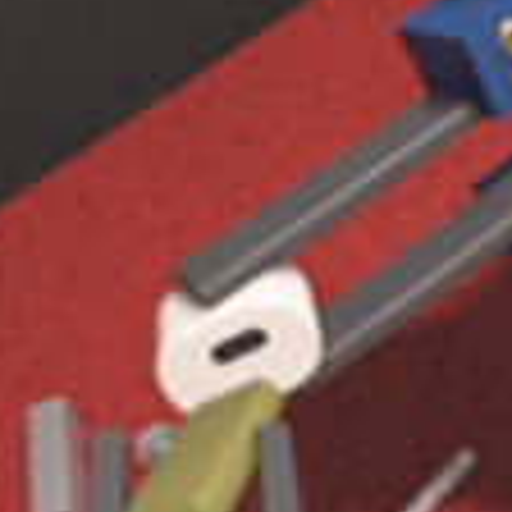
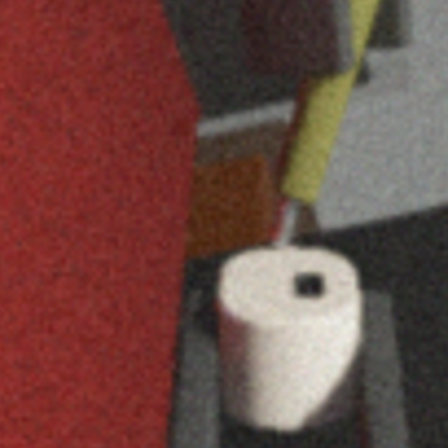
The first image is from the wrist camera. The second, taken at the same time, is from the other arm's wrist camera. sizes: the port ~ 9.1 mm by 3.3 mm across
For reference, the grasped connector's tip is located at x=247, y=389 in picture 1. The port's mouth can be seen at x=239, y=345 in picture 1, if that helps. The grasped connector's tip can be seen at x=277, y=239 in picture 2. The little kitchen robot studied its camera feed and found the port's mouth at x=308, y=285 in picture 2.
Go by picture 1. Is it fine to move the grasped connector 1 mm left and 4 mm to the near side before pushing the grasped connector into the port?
No. Tilt the grasped connector's tail end 15° right and 14° to the far side, pivoting on its tip. Then make that move, and slide it straight in.
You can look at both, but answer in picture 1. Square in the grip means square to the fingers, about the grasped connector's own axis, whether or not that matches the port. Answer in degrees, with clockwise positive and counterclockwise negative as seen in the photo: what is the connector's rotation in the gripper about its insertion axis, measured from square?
-26°
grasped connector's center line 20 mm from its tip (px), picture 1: x=218, y=440
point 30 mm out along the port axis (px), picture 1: x=251, y=457
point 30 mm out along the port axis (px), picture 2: x=307, y=75
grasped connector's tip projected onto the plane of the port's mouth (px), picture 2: x=278, y=282
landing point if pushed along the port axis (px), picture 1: x=244, y=367
